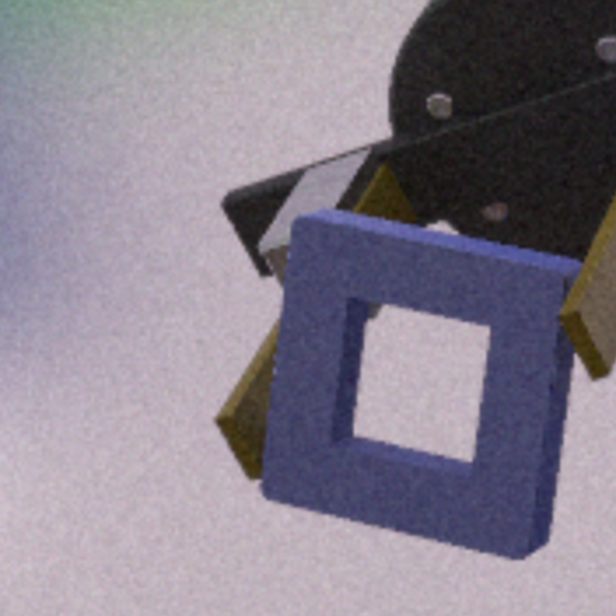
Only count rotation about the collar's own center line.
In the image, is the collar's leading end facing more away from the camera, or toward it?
Toward
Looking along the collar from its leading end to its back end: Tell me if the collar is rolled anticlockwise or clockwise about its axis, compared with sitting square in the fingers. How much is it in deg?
Clockwise, 27 deg
